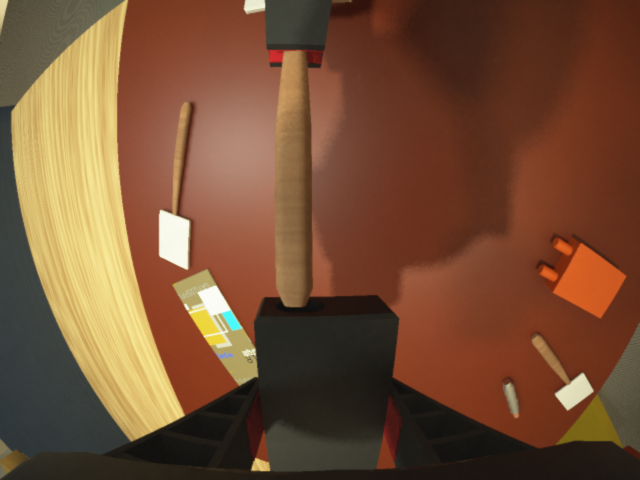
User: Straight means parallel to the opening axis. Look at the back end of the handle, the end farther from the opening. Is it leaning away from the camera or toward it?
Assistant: Away
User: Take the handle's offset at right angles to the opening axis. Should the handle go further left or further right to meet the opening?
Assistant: right
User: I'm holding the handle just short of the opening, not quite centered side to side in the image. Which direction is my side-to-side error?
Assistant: Leftward.
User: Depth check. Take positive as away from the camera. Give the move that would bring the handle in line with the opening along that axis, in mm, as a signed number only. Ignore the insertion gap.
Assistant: +6.5
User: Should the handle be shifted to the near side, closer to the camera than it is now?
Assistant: No
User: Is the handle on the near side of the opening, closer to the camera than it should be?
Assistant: Yes
